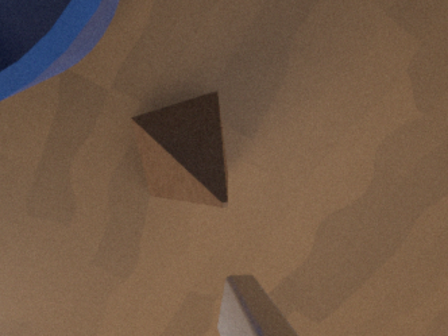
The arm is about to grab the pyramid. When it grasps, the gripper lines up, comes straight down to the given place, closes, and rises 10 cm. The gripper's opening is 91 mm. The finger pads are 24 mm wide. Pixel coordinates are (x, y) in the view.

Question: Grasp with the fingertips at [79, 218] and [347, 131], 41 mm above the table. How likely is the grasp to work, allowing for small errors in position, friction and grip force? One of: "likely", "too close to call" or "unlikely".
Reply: likely
